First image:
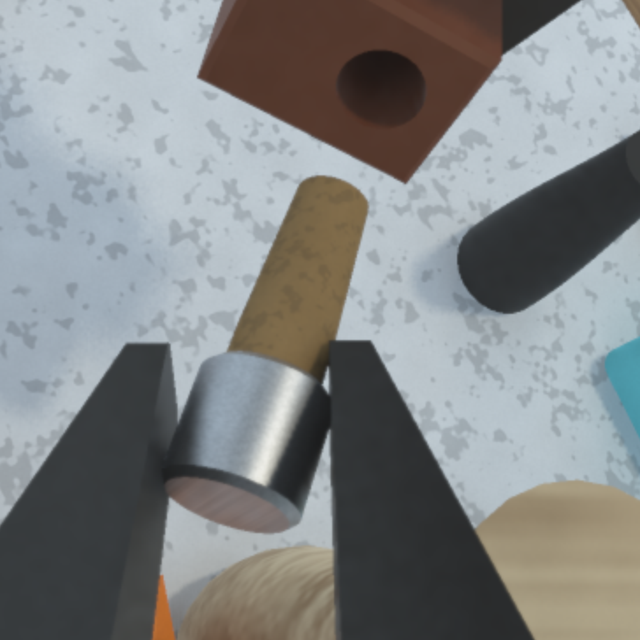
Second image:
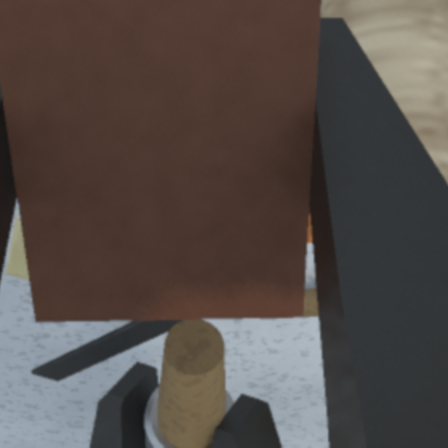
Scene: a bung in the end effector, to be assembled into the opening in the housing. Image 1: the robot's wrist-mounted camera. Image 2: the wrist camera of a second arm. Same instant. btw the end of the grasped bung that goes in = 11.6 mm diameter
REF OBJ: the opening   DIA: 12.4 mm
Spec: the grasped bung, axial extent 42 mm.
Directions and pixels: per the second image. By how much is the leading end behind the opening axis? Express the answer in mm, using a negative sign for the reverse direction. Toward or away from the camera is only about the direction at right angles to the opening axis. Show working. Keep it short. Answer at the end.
The second image: leading end at (194, 346), opening at (211, 262)
The first image: leading end at (332, 200), opening at (380, 90)
Let g be the gap along the axis, d the offset away from the second image's camera, and s the offset to the right in the second image
s ≈ -2.7 mm
In the second image it looks 12.6 mm out along the axis: 0.73 g - 0.68 d - 0.01 s = 12.6
In the first image it looks 13.8 mm out along the axis: 0.55 g + 0.76 d + 0.34 s = 13.8
Solving: g = 21.1 mm, d = 4.1 mm
Answer: 4.1

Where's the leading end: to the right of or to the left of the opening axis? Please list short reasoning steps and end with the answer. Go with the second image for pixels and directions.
Leading end at (194, 346), opening at (211, 262)
Gap along the axis ≈ 21.0 mm
Pushed straight in, it lands at (191, 242)
Its miss has a component of 19.3 px to the left
Scale that way ≈ 7.13 px/mm
Offset = 19.3 / 7.13 = 2.7 mm
Answer: Left

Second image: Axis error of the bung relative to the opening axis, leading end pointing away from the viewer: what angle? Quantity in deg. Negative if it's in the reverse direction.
-17

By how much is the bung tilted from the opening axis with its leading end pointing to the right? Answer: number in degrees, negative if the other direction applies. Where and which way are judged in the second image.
2
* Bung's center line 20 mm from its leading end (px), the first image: (286, 333)
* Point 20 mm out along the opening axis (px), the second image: (212, 362)
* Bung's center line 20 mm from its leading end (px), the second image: (191, 399)
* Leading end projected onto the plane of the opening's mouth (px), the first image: (348, 103)

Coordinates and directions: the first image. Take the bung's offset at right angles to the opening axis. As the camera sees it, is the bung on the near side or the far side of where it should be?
the far side

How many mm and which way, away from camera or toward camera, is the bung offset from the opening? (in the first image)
2.7 mm away from the camera.
